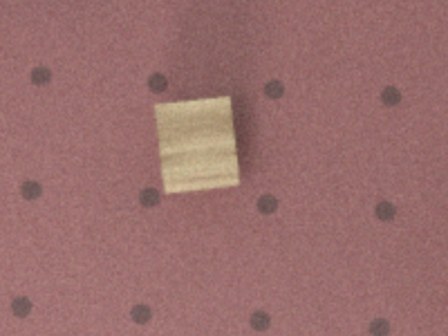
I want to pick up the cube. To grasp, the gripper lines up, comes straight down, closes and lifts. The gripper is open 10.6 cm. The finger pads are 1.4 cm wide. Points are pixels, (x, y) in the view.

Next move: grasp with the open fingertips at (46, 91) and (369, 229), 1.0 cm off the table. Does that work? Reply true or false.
true
